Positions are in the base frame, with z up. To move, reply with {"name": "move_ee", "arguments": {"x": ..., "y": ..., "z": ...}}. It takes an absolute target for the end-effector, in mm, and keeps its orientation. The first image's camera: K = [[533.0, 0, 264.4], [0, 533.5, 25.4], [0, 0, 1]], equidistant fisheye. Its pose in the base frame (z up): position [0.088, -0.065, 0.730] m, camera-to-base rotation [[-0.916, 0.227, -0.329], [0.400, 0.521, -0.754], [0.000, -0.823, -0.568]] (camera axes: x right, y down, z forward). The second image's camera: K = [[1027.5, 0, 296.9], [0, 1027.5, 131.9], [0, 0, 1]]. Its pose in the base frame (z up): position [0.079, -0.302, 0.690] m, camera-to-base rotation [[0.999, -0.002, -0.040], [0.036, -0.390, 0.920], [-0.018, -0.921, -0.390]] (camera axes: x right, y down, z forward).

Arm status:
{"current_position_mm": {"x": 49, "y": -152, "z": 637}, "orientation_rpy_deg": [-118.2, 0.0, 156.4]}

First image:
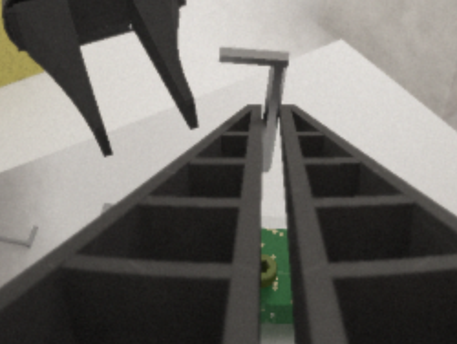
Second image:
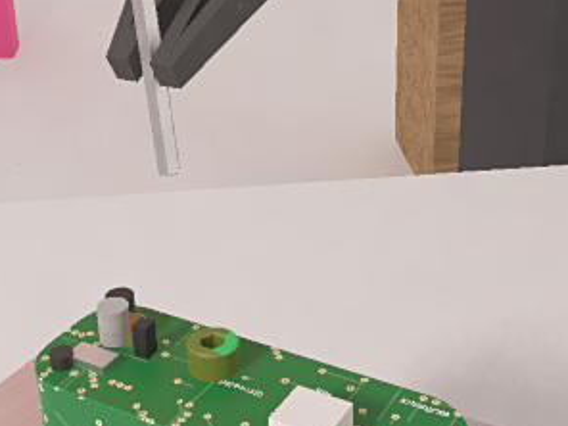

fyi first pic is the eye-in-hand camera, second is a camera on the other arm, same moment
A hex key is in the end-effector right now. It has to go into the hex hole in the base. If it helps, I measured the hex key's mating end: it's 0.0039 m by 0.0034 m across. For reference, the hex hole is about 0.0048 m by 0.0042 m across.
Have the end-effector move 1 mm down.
{"name": "move_ee", "arguments": {"x": 49, "y": -152, "z": 636}}

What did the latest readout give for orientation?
[-118.2, 0.0, 156.4]

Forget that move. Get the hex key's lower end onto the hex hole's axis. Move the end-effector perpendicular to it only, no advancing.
{"name": "move_ee", "arguments": {"x": 53, "y": -144, "z": 637}}
